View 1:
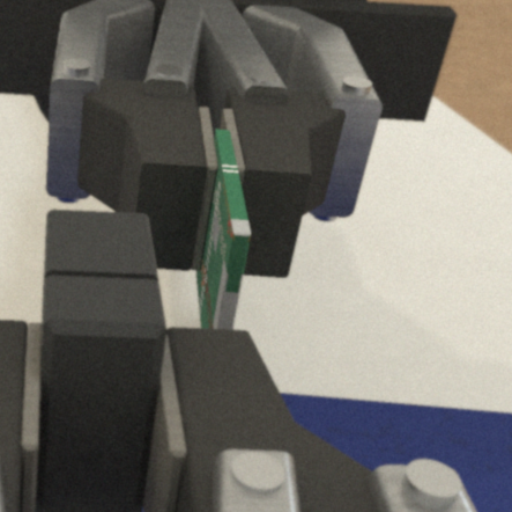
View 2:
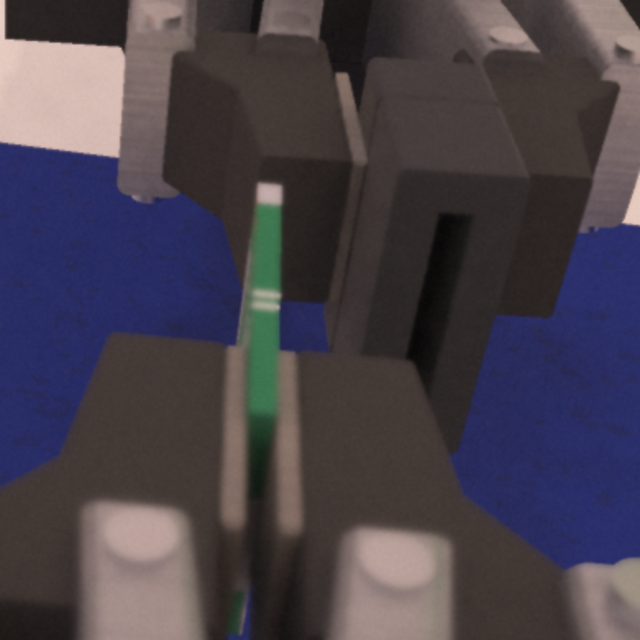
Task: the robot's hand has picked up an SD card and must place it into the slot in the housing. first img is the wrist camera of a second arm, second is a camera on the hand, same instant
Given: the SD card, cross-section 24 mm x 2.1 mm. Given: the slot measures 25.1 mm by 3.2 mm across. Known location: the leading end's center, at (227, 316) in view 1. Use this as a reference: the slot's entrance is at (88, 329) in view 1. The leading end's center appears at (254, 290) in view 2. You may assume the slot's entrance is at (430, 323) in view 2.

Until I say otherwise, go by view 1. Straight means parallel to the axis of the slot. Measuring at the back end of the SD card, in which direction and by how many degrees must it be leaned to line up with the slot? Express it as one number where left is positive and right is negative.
+4°
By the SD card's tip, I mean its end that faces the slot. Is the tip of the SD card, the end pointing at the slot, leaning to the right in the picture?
No
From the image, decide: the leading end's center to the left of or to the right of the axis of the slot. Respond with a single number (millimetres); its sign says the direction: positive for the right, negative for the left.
18
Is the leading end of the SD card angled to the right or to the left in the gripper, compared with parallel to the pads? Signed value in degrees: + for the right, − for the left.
-1
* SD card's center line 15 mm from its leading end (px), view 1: (219, 256)
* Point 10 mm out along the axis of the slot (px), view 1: (86, 287)
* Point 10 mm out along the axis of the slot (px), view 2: (447, 389)
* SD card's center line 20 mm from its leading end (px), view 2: (248, 427)
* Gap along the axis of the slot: 0 mm
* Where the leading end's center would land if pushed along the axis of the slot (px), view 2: (254, 288)
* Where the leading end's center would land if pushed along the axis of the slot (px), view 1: (227, 317)
